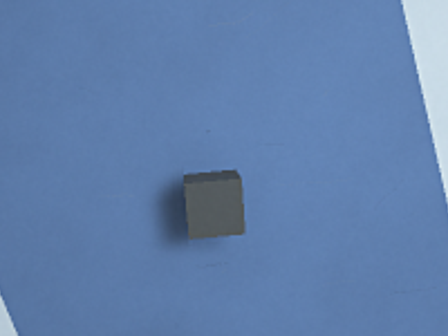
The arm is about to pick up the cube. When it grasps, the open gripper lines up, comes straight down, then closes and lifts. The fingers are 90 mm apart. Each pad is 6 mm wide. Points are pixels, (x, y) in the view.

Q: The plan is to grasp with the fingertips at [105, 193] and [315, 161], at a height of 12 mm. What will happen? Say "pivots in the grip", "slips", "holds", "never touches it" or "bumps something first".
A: holds
